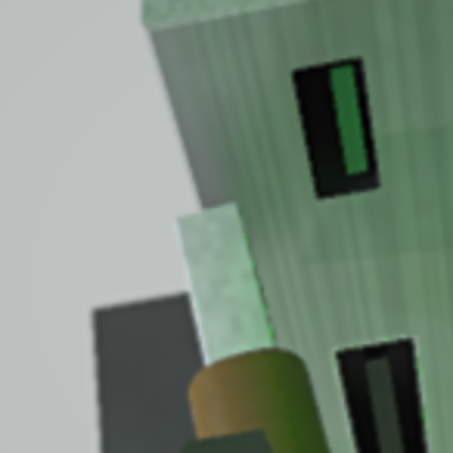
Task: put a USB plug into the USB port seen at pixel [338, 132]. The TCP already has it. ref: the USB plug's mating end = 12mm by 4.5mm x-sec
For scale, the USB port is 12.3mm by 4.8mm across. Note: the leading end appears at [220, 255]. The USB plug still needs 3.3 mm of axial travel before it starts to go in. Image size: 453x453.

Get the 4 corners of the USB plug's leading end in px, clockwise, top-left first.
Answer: [172, 216], [237, 198], [263, 289], [205, 305]

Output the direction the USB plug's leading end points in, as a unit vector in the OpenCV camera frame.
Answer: [-0.22, -0.82, 0.53]

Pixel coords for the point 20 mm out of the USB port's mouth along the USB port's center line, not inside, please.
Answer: [382, 365]

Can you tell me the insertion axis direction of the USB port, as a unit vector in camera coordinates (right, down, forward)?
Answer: [-0.09, -0.75, 0.66]

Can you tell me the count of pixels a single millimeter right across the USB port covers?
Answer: 14.8

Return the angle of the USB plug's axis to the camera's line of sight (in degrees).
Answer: 56 deg

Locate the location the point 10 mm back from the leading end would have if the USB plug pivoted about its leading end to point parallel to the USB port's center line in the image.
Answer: [230, 367]

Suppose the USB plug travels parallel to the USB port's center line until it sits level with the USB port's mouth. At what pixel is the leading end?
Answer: [217, 222]

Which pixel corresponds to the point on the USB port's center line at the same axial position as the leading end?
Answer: [344, 165]

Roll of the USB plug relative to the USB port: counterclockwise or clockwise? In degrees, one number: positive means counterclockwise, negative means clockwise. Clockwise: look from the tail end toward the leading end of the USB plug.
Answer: 0

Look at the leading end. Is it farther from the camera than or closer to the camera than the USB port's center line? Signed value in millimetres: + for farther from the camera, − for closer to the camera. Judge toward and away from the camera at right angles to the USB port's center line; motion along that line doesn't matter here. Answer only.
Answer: 7.0

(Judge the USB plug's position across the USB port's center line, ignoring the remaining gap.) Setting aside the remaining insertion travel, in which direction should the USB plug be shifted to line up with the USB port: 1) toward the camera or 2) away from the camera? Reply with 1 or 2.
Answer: 1

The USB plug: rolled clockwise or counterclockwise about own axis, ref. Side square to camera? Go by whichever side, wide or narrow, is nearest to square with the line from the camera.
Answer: counterclockwise

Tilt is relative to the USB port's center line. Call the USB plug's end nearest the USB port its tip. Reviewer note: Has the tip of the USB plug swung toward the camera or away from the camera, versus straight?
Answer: The tip has swung 9° toward the camera.

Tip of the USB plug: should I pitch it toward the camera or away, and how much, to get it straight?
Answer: Away, 9°

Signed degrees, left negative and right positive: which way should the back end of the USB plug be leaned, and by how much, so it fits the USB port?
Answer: -7°

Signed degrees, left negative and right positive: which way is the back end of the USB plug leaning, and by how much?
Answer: +7°
